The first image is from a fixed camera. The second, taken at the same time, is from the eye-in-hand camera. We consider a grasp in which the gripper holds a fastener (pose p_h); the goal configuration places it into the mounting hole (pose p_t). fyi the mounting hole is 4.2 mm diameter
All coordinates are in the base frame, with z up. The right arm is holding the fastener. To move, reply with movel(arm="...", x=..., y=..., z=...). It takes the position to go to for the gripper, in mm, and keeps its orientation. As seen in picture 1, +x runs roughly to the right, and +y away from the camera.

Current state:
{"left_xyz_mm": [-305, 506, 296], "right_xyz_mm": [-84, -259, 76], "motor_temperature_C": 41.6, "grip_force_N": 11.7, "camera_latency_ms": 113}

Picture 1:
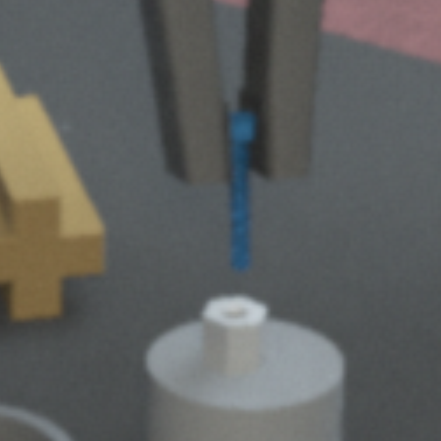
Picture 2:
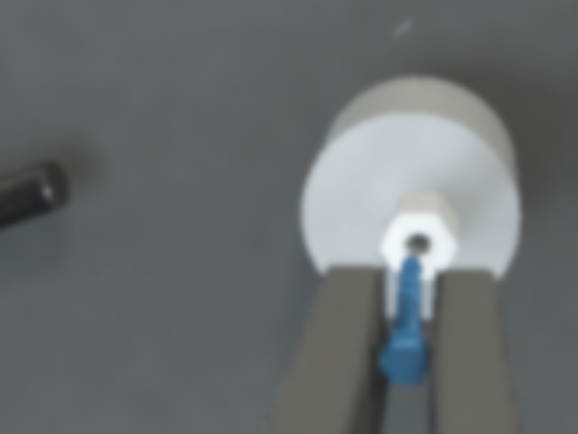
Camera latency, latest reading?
113 ms
